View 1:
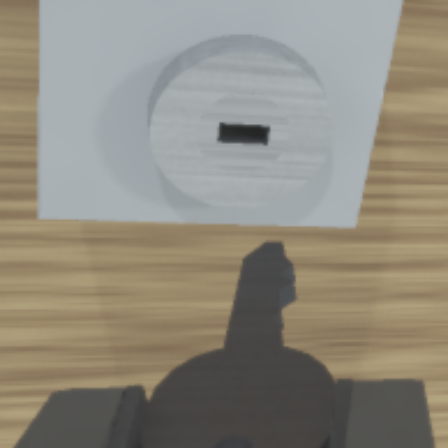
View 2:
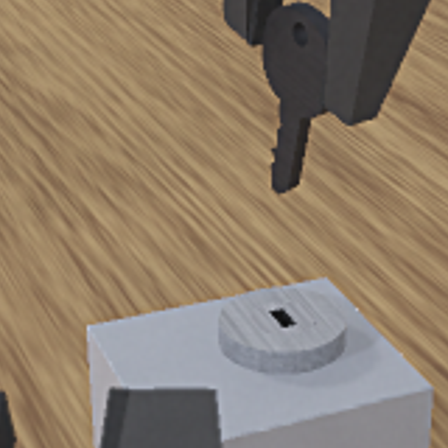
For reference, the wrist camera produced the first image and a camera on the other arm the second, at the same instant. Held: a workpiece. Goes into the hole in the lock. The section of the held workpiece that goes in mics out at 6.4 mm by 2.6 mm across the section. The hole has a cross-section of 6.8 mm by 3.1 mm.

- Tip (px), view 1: (275, 249)
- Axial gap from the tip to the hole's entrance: 27 mm
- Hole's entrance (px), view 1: (243, 133)
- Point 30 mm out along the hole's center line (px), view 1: (275, 270)
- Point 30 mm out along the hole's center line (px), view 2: (284, 174)
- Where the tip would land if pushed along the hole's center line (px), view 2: (279, 317)
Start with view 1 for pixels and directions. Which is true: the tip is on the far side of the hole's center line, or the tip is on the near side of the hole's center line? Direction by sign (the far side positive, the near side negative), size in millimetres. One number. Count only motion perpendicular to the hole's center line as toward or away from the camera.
0
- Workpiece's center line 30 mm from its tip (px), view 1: (239, 441)
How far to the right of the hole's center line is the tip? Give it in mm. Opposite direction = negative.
1
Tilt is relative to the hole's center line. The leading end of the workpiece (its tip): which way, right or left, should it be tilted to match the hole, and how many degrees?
Left, 14°
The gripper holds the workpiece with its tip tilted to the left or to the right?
The tip is tilted to the right.
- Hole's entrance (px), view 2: (282, 318)
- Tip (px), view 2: (280, 190)
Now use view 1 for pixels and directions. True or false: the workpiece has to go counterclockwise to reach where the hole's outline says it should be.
False.
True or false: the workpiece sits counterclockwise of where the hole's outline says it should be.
True.
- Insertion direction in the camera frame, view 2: [-0.03, 0.89, 0.46]
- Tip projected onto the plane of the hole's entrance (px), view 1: (247, 130)
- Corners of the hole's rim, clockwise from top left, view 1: (219, 122), (270, 125), (267, 144), (217, 142)
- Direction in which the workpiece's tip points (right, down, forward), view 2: [-0.17, 0.76, 0.63]
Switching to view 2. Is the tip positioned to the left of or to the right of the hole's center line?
Left
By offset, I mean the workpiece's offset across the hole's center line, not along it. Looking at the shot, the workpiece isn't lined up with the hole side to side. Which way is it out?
Left
